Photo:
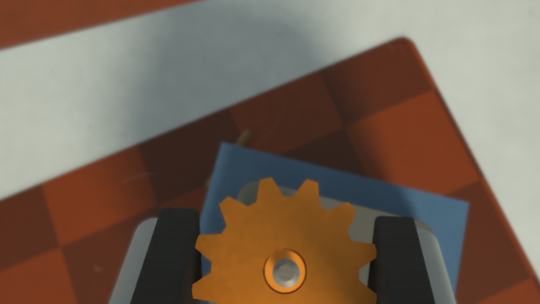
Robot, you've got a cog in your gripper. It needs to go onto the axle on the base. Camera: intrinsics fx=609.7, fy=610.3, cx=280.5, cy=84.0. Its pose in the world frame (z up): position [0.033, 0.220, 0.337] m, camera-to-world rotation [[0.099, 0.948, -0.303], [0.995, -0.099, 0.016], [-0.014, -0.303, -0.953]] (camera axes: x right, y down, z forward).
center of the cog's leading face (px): (284, 271)
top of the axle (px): (286, 272)
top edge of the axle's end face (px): (286, 264)
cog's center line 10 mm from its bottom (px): (284, 270)
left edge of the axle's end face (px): (277, 272)
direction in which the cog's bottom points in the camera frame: [0.01, 0.30, 0.96]
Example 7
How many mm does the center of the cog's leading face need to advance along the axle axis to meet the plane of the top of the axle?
Unclear from nearly end-on: roughly 21 to 37 mm. A side view would help.
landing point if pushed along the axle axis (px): (286, 272)
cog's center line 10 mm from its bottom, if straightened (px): (284, 270)
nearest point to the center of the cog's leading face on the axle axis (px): (284, 271)
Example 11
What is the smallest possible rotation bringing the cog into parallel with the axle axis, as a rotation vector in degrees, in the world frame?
[0, 0, 0]
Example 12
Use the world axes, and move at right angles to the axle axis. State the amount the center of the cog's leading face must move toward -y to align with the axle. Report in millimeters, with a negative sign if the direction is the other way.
0.0
